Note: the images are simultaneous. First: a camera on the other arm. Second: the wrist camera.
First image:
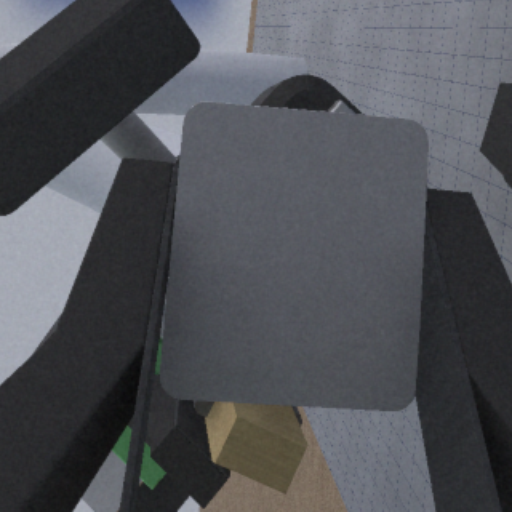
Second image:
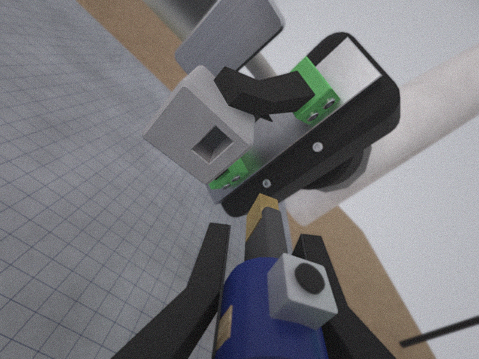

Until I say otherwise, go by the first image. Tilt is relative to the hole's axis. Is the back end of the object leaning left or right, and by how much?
Left, 4°
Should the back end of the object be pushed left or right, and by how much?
Right, 4°
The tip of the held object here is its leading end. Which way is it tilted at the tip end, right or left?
right
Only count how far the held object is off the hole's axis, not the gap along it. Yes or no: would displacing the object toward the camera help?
Yes
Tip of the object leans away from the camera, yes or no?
Yes
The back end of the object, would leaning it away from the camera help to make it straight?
Yes
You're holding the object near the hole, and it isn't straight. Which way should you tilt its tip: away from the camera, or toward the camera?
toward
